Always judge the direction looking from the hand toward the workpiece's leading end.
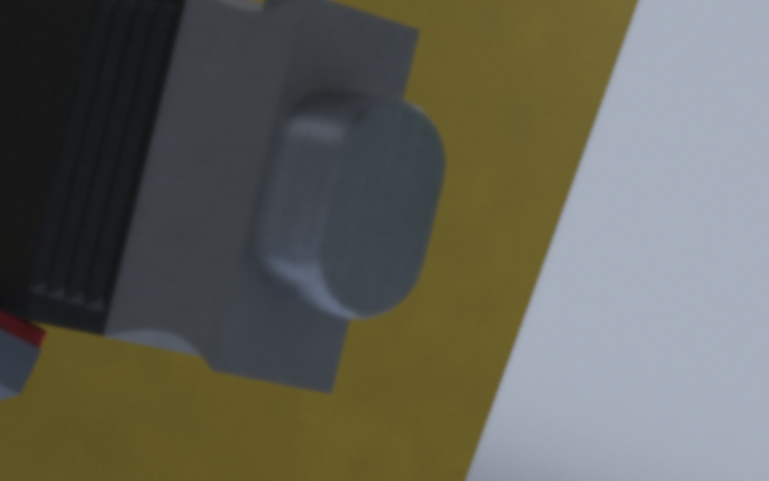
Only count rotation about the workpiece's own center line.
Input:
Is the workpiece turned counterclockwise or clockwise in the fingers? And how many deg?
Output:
clockwise, 14°
